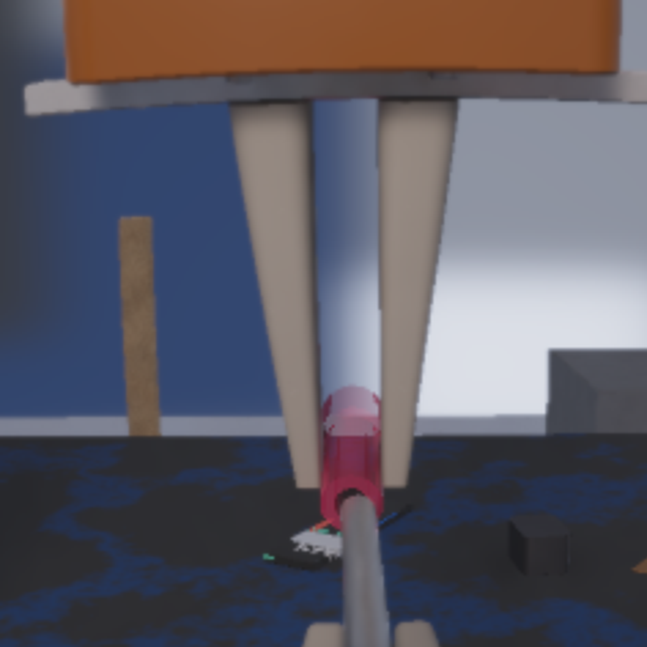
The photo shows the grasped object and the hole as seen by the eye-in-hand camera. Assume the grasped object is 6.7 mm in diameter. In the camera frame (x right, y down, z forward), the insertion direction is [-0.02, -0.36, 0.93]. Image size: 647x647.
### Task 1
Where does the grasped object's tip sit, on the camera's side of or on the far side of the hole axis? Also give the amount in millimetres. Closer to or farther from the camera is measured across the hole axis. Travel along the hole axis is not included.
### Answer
1.8 mm to the camera's side
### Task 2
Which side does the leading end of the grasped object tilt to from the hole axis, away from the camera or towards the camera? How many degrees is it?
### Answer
2° away
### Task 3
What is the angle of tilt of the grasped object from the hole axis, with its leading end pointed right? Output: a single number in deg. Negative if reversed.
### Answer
-2
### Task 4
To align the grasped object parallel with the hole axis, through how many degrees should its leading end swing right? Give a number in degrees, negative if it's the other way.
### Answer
+2
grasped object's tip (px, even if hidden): (357, 509)
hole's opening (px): (351, 504)
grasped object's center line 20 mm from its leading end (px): (361, 560)
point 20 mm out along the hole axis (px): (350, 555)
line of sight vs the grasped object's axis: 26°
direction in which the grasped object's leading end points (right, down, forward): [-0.06, -0.32, 0.94]
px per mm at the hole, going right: 5.1
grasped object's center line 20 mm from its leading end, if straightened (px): (357, 563)
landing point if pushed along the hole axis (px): (357, 496)
